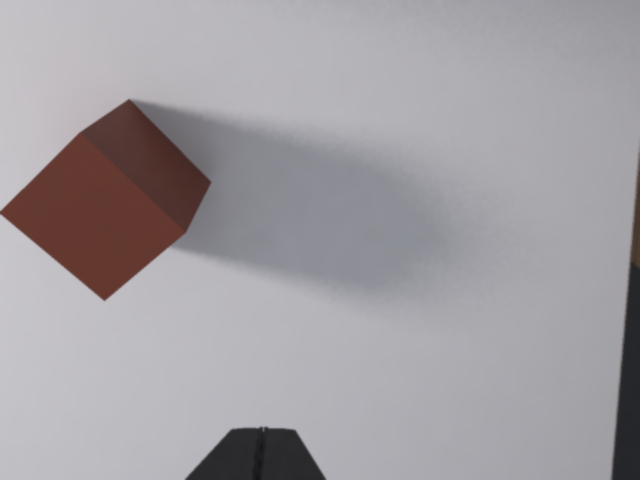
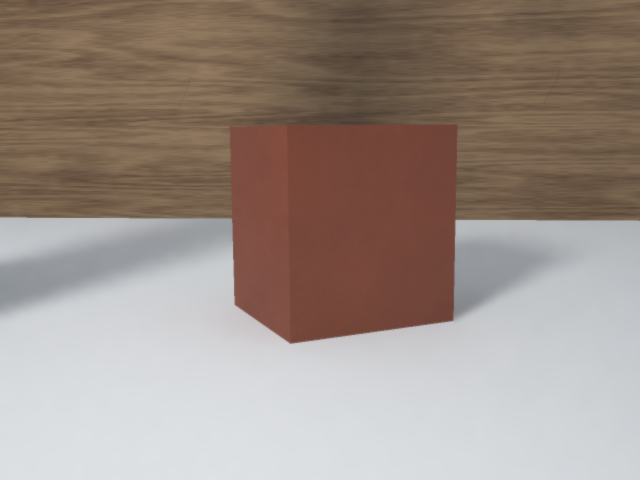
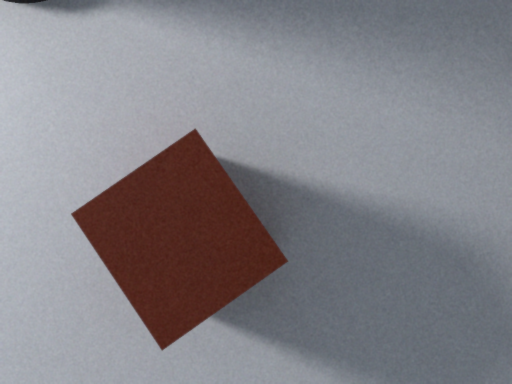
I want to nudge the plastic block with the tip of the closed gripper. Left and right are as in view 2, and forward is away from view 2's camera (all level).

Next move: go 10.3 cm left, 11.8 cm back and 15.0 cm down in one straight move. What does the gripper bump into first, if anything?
Nothing
